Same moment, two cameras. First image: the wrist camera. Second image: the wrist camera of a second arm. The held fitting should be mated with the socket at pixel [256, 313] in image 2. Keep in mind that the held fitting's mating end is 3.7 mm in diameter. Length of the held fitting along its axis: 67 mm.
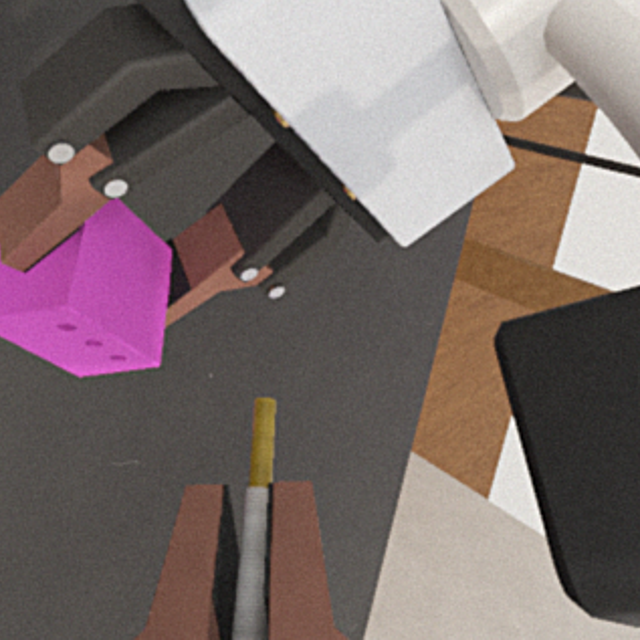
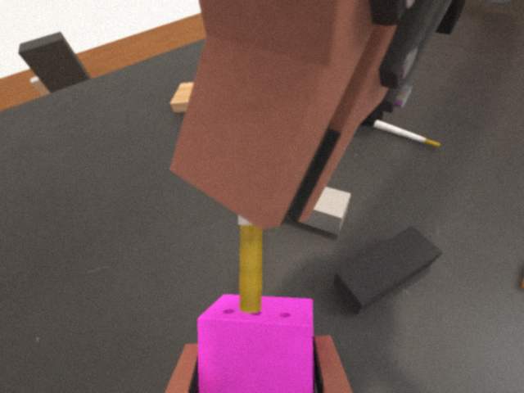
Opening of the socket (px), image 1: (93, 343)
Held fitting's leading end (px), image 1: (264, 400)
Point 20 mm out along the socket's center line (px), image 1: (76, 436)
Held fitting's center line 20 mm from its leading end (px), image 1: (257, 533)
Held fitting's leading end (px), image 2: (250, 309)
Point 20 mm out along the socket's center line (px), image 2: (254, 256)
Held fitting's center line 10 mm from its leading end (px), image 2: (251, 248)
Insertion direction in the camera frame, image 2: [0.02, 1.00, -0.06]
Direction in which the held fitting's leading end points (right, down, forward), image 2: [-0.01, 1.00, -0.09]
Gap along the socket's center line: 20.1 mm
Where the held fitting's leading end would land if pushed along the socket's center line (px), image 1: (266, 293)

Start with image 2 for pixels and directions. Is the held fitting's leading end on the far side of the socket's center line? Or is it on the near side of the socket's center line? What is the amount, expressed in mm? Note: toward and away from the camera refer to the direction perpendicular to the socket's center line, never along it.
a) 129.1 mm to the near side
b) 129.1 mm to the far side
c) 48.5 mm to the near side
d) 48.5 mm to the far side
c

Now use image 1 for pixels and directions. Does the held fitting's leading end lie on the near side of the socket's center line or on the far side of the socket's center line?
Near side

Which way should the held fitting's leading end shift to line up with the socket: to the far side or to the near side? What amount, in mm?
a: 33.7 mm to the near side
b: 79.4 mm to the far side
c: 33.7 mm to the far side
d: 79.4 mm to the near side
c
